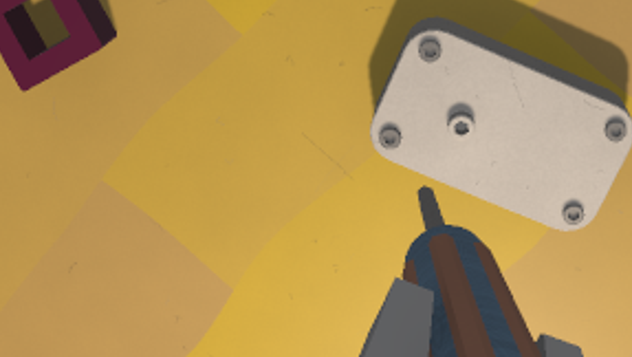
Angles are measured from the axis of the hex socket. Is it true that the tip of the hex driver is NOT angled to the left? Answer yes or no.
no

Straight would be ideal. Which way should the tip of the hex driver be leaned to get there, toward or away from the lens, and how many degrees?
Toward the lens, 10°

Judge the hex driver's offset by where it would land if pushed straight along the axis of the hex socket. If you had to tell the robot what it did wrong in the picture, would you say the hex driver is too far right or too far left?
I'd say it's too far left.

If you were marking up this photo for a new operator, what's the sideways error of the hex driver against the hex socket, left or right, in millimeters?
Left, 7.0 mm

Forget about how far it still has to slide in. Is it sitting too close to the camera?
Yes

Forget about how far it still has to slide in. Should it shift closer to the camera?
No
